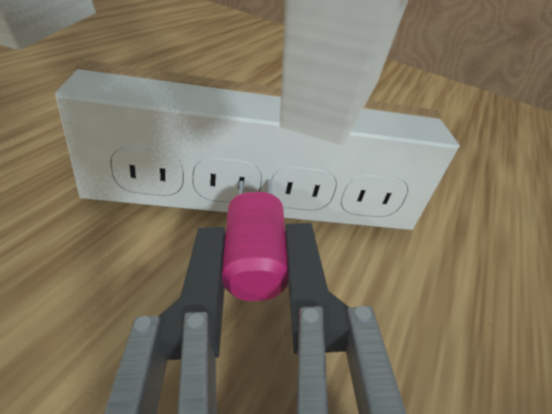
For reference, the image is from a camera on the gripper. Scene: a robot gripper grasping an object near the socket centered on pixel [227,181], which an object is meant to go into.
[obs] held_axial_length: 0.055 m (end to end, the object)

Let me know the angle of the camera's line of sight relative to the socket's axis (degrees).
38 degrees
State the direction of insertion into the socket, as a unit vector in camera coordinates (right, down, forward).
[-0.03, -0.66, 0.75]
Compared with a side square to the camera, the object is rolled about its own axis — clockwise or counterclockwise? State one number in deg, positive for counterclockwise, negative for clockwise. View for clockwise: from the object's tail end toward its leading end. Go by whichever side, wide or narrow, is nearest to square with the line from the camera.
4
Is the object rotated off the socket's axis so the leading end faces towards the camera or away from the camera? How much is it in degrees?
0 degrees
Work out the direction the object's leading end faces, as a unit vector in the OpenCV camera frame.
[-0.04, -0.66, 0.75]
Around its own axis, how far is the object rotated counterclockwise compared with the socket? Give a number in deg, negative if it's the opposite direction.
11
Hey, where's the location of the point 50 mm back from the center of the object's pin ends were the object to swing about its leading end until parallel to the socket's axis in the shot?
(255, 274)
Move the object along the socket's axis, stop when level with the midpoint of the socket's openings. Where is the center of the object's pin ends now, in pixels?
(256, 183)
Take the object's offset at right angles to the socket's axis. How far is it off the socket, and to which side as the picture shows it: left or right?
13.0 mm to the right
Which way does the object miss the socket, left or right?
right
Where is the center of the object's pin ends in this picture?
(256, 185)
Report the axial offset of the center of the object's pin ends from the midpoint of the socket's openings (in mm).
1.7 mm
